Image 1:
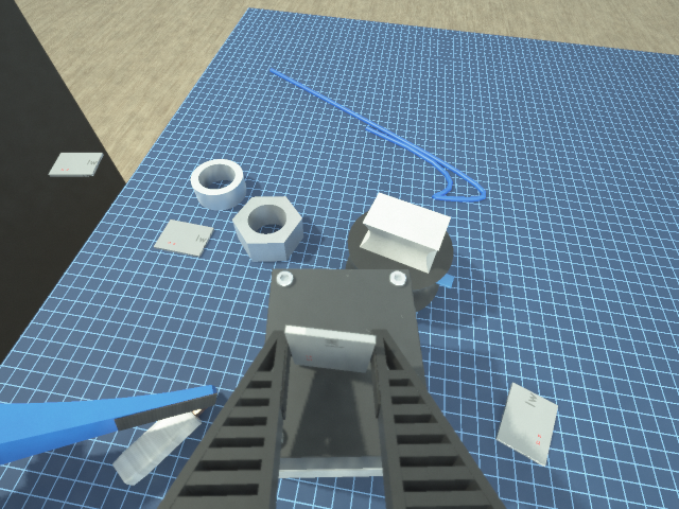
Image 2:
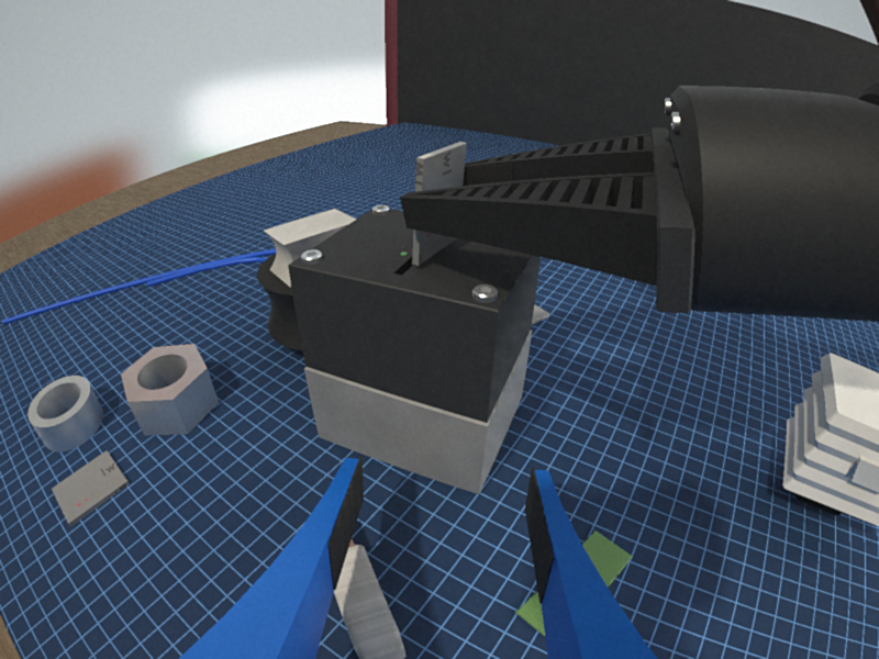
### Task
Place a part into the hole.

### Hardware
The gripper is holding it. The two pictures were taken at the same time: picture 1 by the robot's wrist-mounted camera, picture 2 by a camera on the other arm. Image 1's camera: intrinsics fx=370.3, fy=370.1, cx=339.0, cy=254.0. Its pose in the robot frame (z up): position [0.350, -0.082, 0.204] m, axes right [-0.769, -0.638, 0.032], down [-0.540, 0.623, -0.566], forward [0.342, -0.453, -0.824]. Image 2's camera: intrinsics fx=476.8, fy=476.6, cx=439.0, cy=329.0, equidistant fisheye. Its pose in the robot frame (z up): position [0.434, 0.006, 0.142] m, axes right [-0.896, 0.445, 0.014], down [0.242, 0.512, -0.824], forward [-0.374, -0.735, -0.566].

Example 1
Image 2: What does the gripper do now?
Swing the part's top 3 degrees left and 2 degrees farther from the camera, pivoting on its leading end. Turn it 8 degrees counterclockwise, as seen from its top. Shift the part 6 mm left and 1 mm closer to the camera. Then push it straight in.
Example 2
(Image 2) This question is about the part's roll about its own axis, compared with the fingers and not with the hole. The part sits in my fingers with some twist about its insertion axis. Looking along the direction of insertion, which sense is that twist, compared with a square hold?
Clockwise
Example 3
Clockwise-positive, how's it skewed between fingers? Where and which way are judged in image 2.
+8°
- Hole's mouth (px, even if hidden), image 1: x=320, y=352
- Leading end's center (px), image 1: x=330, y=365
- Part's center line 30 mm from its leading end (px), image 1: x=330, y=336
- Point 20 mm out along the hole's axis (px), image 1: x=319, y=329
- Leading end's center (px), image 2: x=436, y=250
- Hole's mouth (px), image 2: x=416, y=257
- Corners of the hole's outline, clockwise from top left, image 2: x=393, y=273, x=428, y=241, x=436, y=242, x=402, y=275
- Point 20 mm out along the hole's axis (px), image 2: x=415, y=195
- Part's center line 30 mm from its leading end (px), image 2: x=442, y=156
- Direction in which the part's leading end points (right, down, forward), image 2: [-0.06, 0.80, 0.59]
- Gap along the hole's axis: 2 mm
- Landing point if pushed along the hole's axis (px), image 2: x=436, y=255
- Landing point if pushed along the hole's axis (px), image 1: x=330, y=367
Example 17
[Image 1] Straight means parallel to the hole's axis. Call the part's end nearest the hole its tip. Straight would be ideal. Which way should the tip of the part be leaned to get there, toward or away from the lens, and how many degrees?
Toward the lens, 3°
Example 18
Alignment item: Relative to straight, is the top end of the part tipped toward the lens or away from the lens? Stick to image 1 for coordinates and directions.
The top end is tipped 3° toward the lens.
